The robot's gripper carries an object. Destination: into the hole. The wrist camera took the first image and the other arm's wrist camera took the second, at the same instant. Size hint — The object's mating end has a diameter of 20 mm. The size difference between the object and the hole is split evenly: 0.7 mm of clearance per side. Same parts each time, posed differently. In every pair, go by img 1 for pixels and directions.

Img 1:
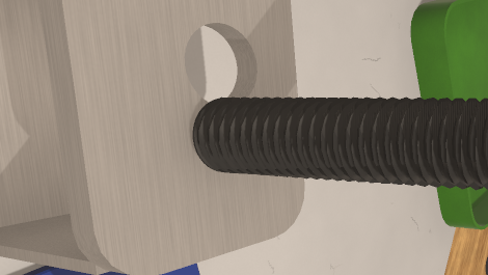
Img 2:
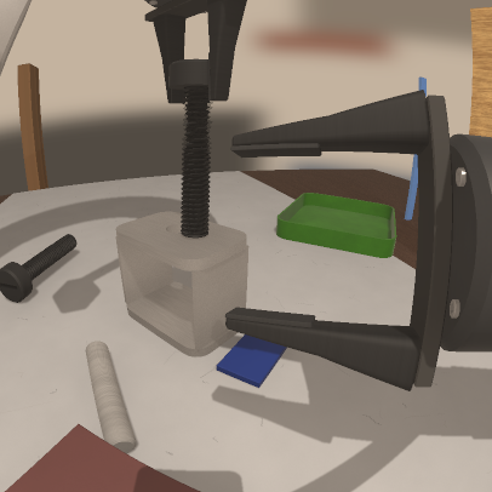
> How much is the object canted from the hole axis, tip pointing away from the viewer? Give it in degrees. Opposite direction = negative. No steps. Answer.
-3.1
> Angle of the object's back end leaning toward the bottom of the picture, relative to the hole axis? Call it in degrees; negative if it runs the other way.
0.3
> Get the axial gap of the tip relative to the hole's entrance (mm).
1 mm

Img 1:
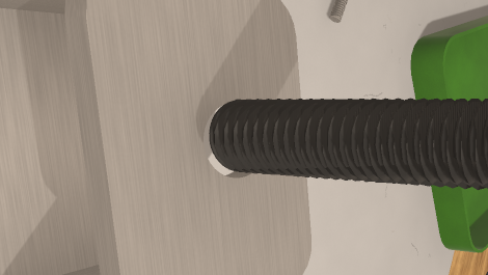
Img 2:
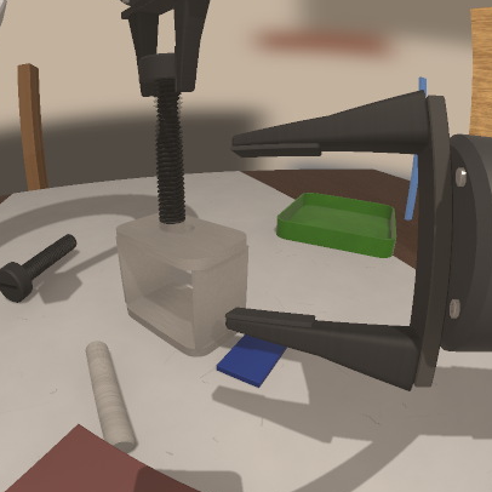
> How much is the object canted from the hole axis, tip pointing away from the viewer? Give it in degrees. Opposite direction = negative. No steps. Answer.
0.0
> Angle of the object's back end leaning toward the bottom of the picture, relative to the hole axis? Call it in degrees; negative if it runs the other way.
0.0
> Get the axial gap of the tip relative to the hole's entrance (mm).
7 mm

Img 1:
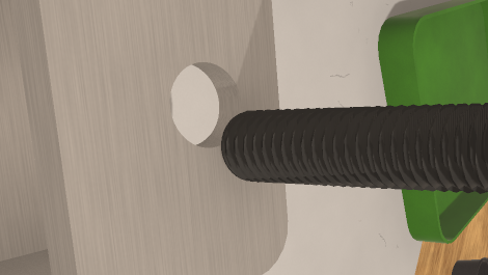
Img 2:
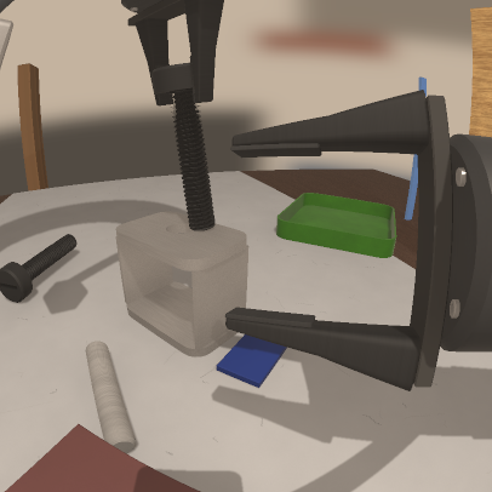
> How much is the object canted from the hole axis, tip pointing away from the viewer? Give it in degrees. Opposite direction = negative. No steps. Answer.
7.3
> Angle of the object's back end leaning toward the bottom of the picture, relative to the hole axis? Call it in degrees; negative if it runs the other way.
-1.6
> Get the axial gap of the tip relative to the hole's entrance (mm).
1 mm
